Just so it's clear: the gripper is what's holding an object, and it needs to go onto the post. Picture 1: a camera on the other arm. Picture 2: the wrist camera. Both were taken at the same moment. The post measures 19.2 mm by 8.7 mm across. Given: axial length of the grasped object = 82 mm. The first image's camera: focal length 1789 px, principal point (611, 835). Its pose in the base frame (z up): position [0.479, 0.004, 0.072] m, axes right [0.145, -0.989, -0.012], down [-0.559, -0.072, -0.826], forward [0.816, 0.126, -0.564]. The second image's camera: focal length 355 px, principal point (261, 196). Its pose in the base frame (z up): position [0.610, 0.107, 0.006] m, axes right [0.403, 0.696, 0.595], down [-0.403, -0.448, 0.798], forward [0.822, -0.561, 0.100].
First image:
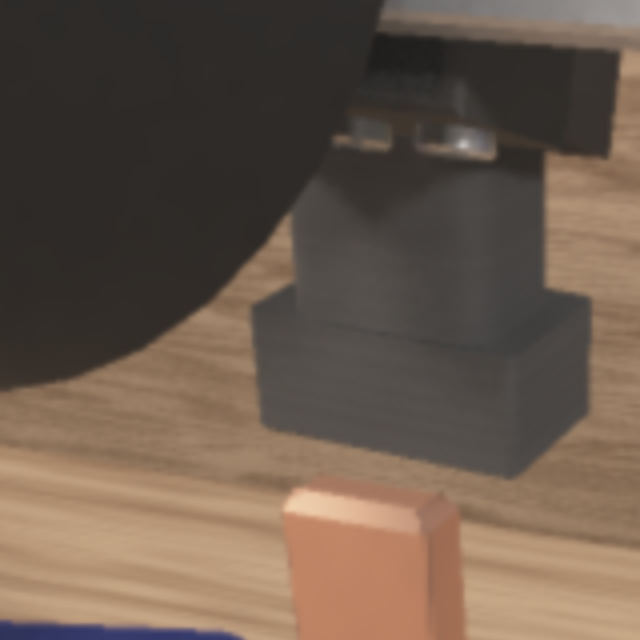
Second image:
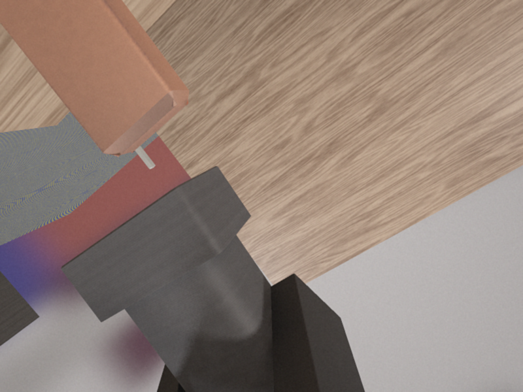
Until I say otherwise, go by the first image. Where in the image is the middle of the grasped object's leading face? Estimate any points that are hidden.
(427, 419)
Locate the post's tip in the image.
(368, 491)
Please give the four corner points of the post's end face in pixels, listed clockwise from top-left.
(291, 490), (319, 471), (445, 492), (420, 513)
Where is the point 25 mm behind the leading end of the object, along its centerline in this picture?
(417, 179)
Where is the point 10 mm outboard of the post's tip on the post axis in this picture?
(360, 407)
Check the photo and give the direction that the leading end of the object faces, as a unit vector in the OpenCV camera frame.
[-0.02, 0.80, 0.59]
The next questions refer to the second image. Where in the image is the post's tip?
(153, 130)
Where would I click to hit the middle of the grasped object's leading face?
(142, 213)
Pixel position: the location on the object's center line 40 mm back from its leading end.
(256, 373)
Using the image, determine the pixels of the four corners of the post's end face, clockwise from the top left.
(116, 157), (176, 104), (190, 103), (133, 152)
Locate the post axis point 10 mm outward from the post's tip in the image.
(185, 172)
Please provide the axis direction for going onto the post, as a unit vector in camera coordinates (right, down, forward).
[-0.59, -0.80, -0.10]
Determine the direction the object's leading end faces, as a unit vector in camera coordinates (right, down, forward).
[-0.55, -0.83, -0.10]
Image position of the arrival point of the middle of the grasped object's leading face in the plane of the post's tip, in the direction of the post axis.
(104, 165)
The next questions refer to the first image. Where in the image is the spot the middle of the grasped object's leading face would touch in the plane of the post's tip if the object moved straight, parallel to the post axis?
(434, 520)
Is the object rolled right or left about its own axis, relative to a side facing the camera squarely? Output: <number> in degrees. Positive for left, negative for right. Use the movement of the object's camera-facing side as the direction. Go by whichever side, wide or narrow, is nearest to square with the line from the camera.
29
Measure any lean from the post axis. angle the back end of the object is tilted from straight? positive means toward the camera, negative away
+2°
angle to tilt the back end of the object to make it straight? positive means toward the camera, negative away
-2°
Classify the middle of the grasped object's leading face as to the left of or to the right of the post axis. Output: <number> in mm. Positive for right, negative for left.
7.1
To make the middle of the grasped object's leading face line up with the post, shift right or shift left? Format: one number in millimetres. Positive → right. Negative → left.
-7.1
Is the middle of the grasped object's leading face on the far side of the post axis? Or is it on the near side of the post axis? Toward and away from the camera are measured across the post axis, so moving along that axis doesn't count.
Near side
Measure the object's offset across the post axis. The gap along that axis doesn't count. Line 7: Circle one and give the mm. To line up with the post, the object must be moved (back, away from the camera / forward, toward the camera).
Back, away from the camera, 9.0 mm
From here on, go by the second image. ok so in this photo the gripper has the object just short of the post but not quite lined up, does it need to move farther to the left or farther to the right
farther to the right
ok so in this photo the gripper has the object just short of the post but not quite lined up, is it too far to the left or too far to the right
too far to the left
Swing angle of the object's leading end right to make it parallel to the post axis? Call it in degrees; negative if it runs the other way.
-3
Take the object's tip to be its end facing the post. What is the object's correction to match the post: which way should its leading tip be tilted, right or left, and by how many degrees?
Left, 3 degrees
